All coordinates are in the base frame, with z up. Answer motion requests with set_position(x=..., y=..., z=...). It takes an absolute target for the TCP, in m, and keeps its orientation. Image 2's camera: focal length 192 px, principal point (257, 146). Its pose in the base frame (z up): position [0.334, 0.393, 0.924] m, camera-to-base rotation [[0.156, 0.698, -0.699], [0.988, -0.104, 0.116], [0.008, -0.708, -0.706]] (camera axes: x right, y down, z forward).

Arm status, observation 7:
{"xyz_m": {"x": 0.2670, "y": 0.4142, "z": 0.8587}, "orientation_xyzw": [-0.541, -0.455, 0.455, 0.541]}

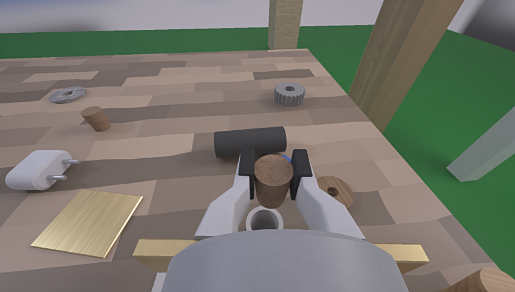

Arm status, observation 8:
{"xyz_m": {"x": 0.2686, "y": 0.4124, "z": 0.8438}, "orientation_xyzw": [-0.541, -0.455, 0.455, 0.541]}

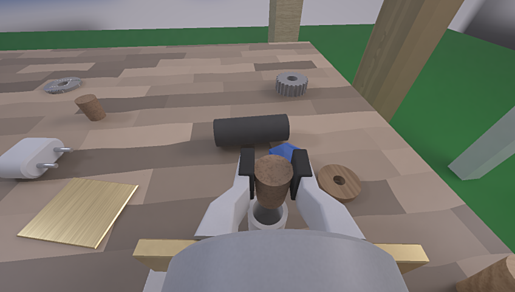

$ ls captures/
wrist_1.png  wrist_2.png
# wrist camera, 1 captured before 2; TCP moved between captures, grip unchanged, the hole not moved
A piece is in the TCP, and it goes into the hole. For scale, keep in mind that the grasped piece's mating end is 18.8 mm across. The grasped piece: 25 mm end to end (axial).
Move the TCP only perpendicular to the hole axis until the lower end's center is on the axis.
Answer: set_position(x=0.2717, y=0.4105, z=0.8438)
